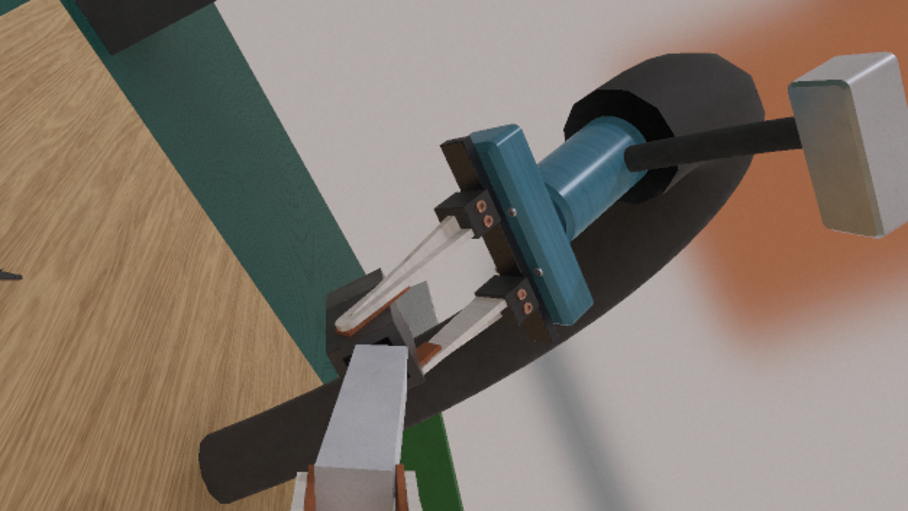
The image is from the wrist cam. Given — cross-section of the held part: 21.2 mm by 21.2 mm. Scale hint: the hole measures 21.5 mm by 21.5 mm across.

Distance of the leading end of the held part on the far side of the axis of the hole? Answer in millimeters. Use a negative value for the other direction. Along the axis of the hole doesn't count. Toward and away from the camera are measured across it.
0
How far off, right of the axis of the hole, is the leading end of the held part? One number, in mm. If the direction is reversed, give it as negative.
2
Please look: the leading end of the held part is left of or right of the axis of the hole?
right
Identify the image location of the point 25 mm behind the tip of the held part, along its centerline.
[376, 394]
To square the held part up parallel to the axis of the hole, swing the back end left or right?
right
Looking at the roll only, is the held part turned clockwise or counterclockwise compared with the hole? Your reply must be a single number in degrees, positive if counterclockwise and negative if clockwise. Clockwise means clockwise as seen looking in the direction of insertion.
-27
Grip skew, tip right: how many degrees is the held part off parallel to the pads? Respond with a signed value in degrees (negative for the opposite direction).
6
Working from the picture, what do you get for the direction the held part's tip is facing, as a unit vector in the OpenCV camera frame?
[0.11, -0.23, 0.97]
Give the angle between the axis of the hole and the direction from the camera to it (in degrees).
28
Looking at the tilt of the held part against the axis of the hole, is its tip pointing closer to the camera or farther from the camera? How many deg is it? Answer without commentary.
7 degrees farther
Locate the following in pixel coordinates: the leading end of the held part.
[381, 369]
